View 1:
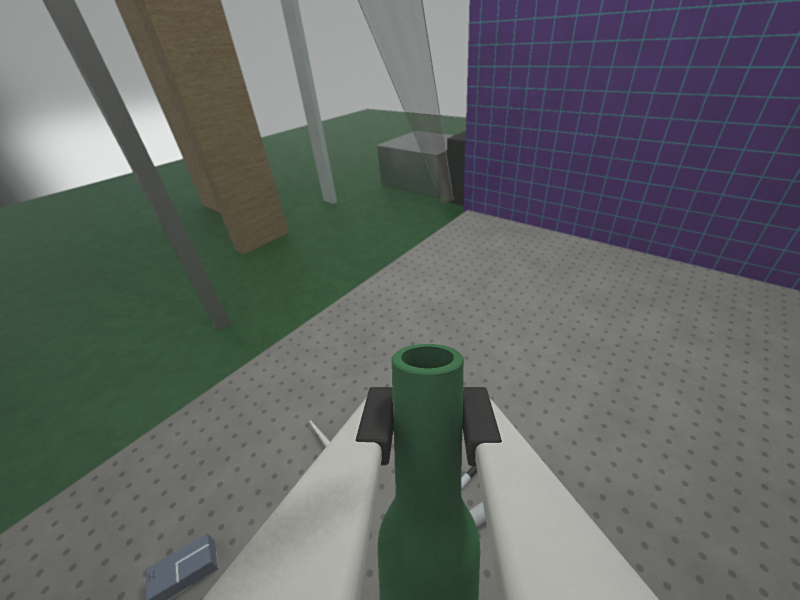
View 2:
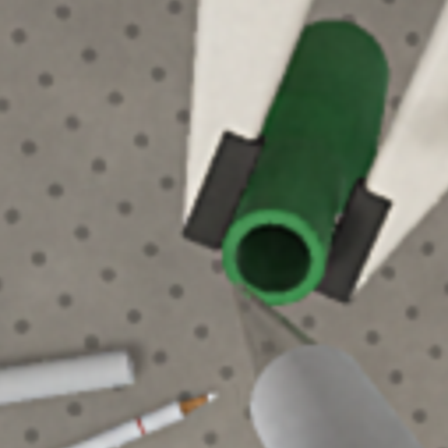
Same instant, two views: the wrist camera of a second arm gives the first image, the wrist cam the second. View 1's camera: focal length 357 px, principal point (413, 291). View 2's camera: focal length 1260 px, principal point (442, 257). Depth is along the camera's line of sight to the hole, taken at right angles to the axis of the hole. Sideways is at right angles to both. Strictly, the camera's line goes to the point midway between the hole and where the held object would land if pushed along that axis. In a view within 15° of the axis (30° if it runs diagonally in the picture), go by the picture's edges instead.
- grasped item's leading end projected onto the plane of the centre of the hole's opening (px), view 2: (272, 197)
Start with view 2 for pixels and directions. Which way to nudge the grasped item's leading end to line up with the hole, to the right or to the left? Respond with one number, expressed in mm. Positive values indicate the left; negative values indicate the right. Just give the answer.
-3.7
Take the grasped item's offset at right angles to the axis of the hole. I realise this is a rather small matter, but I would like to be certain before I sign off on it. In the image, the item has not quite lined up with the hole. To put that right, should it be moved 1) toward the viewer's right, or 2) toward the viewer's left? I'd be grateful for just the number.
1
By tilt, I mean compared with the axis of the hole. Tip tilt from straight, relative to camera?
12° away from the camera.
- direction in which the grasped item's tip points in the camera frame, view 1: [0.31, 0.85, 0.42]
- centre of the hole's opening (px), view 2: (273, 258)
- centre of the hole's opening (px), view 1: (427, 356)
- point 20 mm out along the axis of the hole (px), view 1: (427, 281)
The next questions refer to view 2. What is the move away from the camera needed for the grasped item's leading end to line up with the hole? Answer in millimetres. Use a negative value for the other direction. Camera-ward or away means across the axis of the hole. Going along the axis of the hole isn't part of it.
11.1
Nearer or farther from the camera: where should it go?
farther
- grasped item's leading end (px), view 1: (448, 200)
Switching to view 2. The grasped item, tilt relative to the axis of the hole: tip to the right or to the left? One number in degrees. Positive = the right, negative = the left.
-18
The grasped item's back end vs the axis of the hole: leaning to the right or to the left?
right
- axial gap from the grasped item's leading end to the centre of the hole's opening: 39.4 mm
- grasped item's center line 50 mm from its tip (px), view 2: (328, 429)
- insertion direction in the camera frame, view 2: [0.01, -0.39, 0.92]
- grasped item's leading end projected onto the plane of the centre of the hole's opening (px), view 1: (446, 375)
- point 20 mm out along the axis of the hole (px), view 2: (257, 306)
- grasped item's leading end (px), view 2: (238, 290)
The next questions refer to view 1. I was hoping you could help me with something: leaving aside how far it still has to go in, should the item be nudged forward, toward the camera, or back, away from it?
back
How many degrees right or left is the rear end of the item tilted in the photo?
17° left.
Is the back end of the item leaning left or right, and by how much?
Left, 17°
